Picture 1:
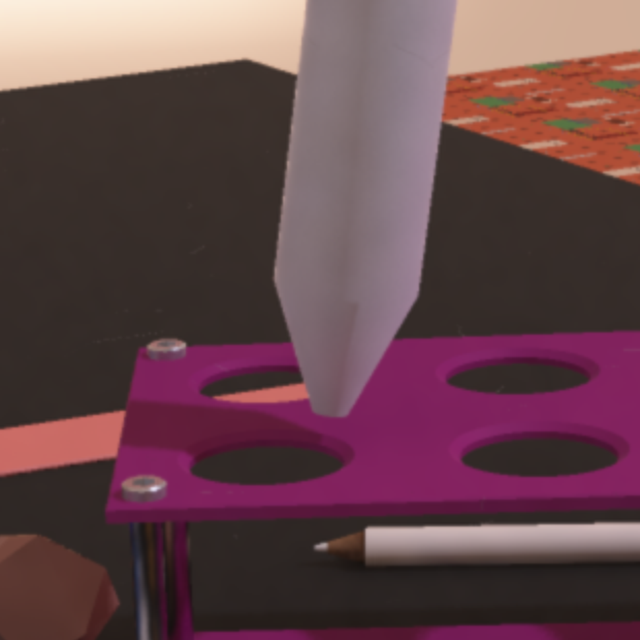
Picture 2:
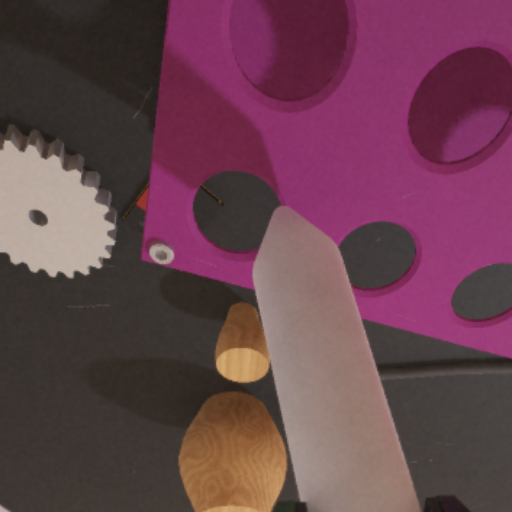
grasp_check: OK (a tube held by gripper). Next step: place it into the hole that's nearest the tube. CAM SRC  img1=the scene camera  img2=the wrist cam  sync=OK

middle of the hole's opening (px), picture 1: [266, 456]
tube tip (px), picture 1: [330, 412]
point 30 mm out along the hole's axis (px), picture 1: [259, 268]
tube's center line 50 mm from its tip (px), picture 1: [370, 92]
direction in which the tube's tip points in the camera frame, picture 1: [-0.09, 0.95, 0.31]
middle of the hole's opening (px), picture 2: [237, 218]
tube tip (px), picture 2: [282, 215]
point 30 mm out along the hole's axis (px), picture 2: [236, 302]
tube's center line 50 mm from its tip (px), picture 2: [322, 366]
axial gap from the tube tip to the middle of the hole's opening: 4.4 mm
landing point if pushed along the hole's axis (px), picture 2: [282, 204]
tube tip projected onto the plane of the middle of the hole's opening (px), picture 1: [330, 438]
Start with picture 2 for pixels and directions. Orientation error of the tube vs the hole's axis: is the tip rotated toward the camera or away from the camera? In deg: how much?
away, 1°
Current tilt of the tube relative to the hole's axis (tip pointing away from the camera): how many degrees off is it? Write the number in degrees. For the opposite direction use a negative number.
1
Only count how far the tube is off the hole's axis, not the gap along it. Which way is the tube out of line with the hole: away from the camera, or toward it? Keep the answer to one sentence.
It is out of line toward the camera.
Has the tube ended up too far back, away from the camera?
No
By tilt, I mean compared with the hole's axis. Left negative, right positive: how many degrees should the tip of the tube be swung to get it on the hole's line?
9°
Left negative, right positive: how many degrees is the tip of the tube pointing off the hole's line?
-9°
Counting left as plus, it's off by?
-12.0 mm
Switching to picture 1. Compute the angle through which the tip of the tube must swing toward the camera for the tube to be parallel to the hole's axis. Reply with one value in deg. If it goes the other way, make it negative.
-4
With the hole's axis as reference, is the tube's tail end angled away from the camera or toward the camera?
away
